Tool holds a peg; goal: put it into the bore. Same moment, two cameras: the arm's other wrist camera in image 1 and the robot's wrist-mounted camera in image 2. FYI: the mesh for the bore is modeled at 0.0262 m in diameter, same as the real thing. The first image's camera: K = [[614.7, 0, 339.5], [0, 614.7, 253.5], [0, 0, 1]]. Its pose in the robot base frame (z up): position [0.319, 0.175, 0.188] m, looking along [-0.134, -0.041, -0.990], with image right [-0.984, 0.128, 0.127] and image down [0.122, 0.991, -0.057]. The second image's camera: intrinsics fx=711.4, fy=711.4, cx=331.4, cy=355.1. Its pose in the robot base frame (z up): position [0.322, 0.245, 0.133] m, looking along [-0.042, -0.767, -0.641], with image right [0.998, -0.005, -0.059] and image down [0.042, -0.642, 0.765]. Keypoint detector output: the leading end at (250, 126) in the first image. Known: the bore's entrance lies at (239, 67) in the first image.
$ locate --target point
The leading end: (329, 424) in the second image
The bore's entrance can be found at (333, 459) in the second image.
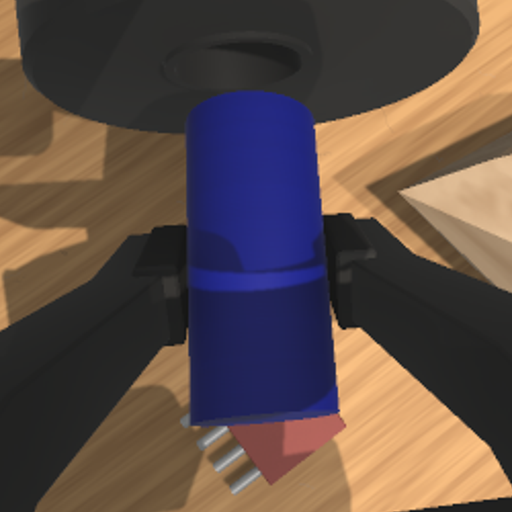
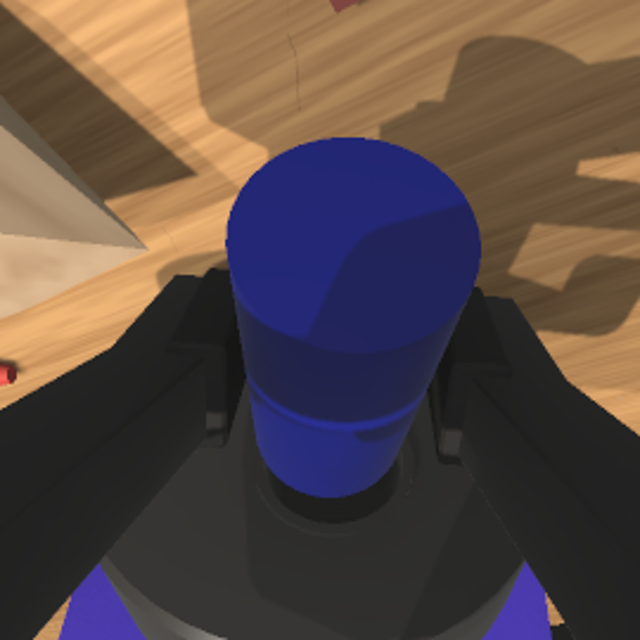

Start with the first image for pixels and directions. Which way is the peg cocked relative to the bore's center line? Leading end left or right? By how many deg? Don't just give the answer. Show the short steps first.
Leading end at (250, 126)
50 mm back along its center line: (263, 374)
If it were straight, that would be at (281, 372)
The difference has a component of 17.1 px left
At about 5.33 px/mm, that's 17.1 / 5.33 = 3.2 mm
Its tail end leans asin(3.2 / 50) = 4° that way, so its leading end points right
Answer: Right, 4°
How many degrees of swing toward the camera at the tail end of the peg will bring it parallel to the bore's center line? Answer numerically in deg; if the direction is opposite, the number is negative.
-15
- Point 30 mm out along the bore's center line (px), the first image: (257, 212)
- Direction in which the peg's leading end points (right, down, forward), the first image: [-0.09, -0.95, 0.31]
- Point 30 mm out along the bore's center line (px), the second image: (333, 358)
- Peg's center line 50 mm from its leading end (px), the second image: (349, 276)
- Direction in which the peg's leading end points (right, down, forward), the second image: [-0.05, 0.42, 0.91]
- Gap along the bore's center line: 12.5 mm
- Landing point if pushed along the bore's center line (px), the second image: (329, 462)
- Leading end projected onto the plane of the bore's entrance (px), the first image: (243, 66)
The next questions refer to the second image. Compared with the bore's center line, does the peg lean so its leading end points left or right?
Left
